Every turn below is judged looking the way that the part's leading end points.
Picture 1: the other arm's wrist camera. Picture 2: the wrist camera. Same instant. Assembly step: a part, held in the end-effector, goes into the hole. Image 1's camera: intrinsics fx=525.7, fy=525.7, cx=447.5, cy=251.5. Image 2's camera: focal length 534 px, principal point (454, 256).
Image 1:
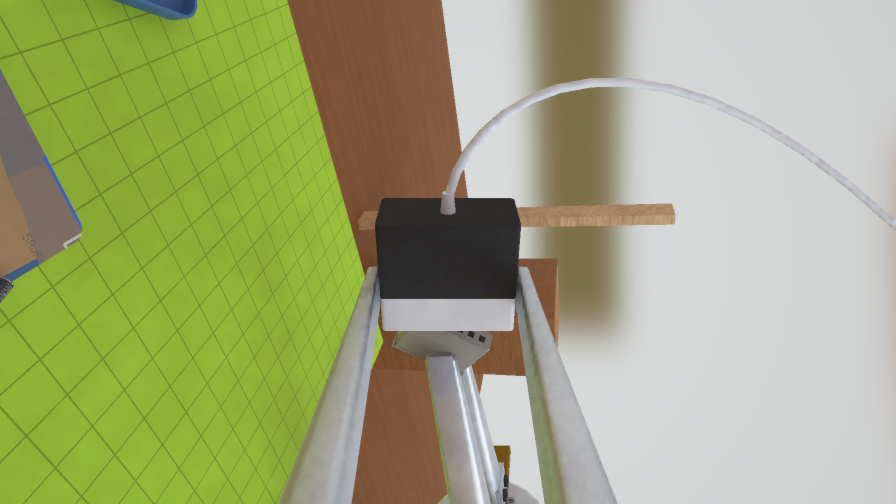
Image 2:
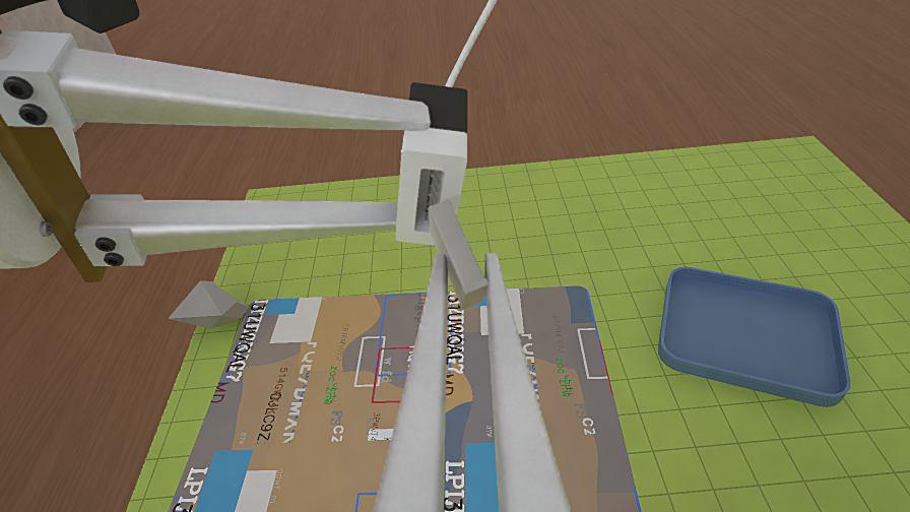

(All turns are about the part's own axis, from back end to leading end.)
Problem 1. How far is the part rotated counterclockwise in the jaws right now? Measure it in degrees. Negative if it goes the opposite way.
-3

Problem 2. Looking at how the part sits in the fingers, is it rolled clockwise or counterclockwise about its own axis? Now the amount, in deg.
3 deg clockwise
